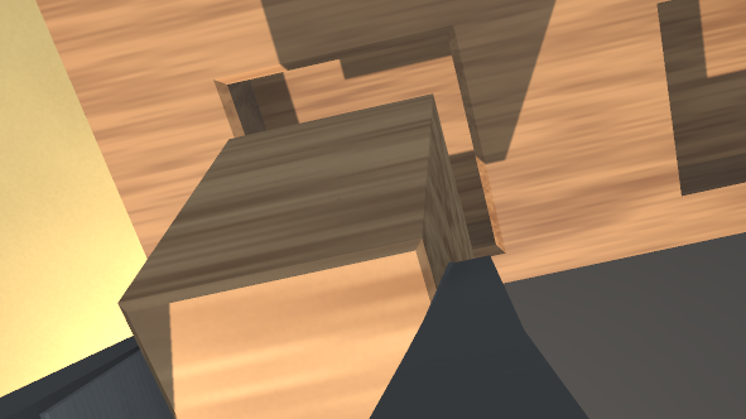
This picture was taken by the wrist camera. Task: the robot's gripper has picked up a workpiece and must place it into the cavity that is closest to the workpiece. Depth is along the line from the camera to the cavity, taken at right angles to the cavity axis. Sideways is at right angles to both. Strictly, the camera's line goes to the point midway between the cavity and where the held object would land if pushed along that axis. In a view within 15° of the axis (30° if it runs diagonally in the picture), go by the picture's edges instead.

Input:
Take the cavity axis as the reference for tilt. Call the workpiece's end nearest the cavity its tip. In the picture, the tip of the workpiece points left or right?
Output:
left

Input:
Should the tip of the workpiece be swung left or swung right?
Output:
It should be swung right.

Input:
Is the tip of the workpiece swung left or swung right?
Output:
It's swung left.

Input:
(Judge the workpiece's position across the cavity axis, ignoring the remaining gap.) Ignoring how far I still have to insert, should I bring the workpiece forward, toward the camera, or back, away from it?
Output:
I should bring it forward.

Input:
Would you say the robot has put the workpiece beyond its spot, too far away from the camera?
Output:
Yes

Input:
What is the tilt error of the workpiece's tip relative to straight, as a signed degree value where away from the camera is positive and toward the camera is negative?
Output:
-2°

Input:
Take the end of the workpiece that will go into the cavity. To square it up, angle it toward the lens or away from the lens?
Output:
Away from the lens

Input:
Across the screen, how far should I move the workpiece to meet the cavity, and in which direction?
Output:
1.2 mm to the left
